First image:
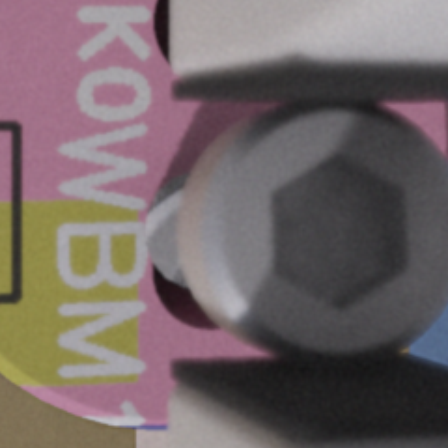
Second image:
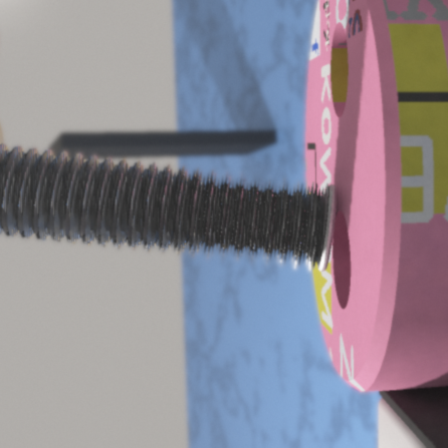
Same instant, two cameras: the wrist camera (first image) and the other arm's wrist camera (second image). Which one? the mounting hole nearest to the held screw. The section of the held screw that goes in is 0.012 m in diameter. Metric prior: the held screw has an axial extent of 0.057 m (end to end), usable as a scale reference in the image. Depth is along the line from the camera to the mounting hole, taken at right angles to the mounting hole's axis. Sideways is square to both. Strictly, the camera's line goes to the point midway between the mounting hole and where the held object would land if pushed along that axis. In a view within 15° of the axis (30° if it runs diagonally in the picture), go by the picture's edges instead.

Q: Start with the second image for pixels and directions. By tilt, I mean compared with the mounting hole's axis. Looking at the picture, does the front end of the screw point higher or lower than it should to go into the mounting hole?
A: lower

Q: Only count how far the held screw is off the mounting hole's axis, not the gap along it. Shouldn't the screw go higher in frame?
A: No

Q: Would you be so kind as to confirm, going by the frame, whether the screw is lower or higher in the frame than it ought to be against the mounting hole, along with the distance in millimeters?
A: Higher, 4.1 mm

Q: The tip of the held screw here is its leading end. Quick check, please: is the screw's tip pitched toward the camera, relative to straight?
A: Yes

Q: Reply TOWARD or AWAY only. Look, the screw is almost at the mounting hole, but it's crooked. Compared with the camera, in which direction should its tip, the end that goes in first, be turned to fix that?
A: AWAY

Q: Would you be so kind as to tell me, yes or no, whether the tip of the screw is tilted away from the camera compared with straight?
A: No

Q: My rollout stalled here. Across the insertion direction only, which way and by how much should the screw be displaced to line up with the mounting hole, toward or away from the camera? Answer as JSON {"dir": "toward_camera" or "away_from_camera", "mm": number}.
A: {"dir": "toward_camera", "mm": 1.1}

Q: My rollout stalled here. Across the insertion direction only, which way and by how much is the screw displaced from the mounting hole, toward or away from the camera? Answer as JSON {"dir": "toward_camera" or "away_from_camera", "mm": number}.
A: {"dir": "away_from_camera", "mm": 1.1}

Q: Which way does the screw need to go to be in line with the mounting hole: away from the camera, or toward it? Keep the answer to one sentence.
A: It needs to go toward the camera.
